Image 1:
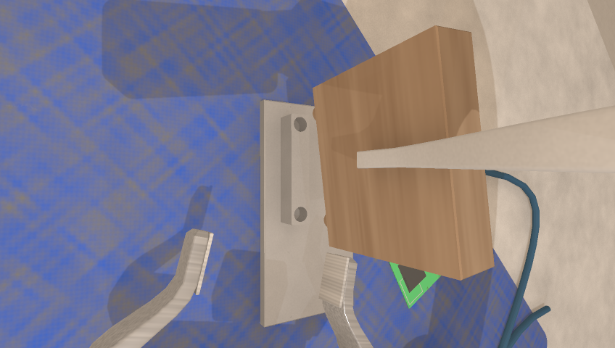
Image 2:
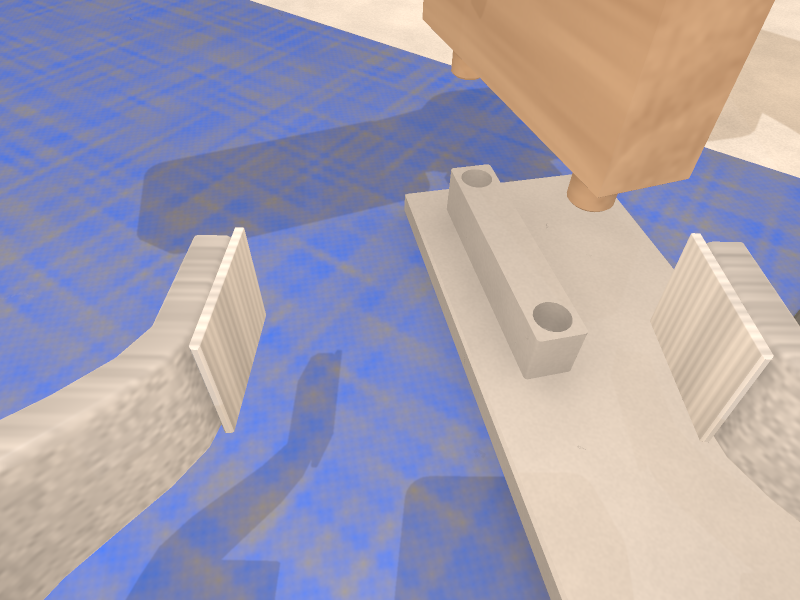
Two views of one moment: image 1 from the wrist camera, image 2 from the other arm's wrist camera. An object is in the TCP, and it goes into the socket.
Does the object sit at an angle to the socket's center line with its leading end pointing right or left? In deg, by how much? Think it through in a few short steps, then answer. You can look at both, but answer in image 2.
Leading end at x=519, y=127
20 mm back along its center line: x=542, y=12
If it were straight, that would be at x=544, y=12
The difference has a component of 1.8 px left
At about 6.4 px/mm, that's 1.8 / 6.4 = 0.3 mm
Its back end leans asin(0.3 / 20) = 1° that way, so its leading end points right
Answer: Right, 1 degree
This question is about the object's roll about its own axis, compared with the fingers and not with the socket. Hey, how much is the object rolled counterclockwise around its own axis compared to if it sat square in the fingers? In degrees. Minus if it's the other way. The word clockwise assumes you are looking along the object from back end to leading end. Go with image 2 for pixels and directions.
4
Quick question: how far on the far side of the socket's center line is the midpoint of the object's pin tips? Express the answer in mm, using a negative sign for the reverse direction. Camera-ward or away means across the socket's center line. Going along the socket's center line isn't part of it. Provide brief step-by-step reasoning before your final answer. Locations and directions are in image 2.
Image 2: leading end at x=519, y=127, socket at x=509, y=238
Image 1: leading end at x=324, y=167, socket at x=300, y=169
Let g be the gap along the axis, d the offset away from image 2's camera, and s the offset to the right in image 2
s ≈ -3.0 mm
In image 2 it looks 20.4 mm out along the axis: 0.77 g + 0.64 d + 0.01 s = 20.4
In image 1 it looks -0.2 mm across the axis (down is positive): -0.84 d + 0.54 s = -0.2
Solving: g = 27.9 mm, d = -1.7 mm
Answer: -1.7
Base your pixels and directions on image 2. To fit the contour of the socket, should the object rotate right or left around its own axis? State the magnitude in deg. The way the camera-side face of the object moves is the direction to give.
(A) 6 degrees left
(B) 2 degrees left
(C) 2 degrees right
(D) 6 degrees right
A
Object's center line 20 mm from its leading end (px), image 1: x=352, y=164
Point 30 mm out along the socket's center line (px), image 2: x=539, y=116
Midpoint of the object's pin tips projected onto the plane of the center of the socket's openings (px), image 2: x=495, y=240
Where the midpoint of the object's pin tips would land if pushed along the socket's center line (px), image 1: x=294, y=169
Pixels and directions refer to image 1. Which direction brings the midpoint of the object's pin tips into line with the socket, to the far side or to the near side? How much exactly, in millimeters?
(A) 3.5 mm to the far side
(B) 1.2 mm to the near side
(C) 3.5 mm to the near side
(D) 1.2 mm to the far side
A
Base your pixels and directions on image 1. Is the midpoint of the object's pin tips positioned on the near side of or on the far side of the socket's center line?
Near side
